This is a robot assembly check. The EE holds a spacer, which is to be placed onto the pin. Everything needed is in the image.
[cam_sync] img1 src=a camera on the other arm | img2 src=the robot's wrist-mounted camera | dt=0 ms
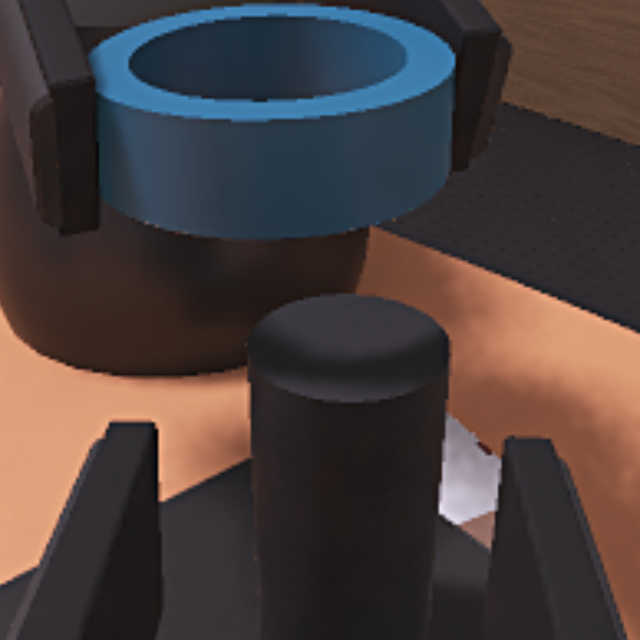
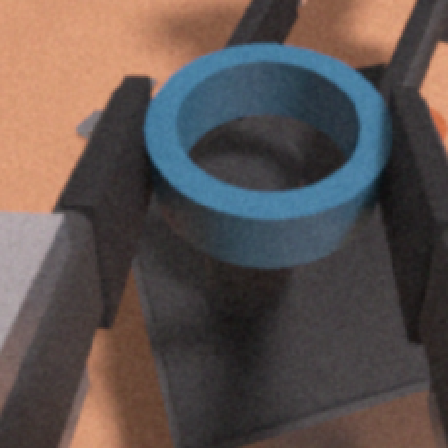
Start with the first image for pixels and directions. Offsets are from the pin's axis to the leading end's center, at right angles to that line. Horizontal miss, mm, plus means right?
-9.6 mm

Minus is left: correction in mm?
9.6 mm

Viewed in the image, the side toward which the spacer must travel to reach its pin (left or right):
Right

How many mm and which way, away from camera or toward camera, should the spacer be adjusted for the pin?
15.7 mm toward the camera.

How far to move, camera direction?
15.7 mm toward the camera.

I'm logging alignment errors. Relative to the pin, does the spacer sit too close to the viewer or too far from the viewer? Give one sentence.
It sits too far from the viewer.
